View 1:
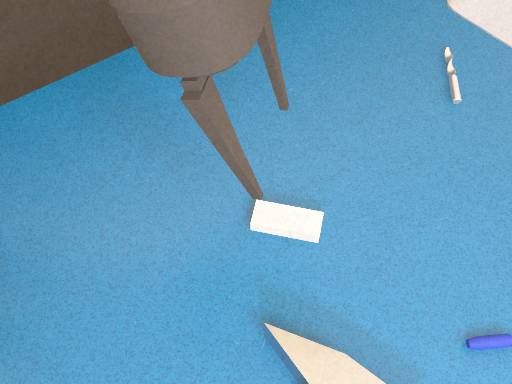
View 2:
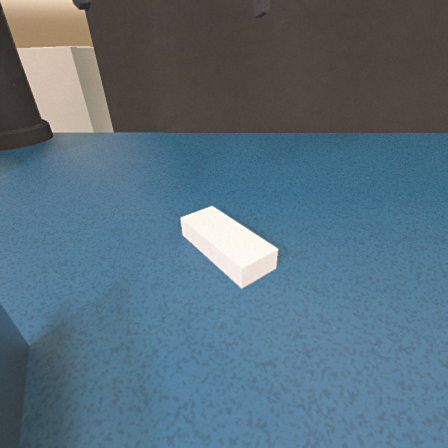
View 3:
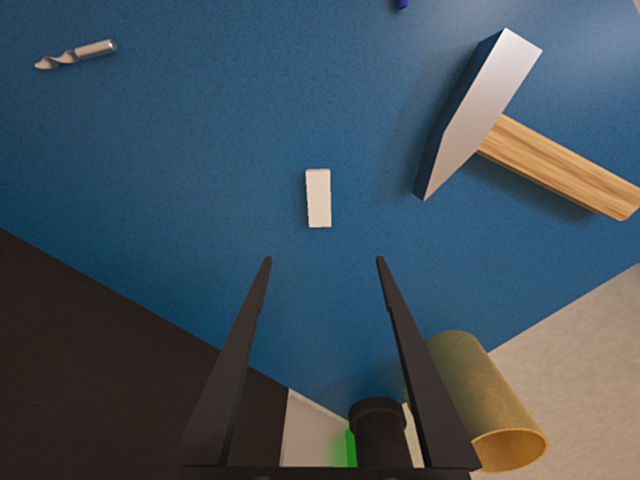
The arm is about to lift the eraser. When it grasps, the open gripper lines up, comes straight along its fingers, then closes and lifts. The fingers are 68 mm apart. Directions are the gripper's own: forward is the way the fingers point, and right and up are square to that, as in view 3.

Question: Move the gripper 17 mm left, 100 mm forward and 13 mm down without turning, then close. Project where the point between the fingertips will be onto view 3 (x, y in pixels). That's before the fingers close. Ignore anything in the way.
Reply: (306, 197)

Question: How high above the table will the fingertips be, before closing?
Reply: 5 mm

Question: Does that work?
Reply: Yes.

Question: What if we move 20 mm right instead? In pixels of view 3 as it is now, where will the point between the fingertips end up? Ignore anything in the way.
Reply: (354, 258)

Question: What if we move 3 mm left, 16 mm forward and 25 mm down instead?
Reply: (319, 268)
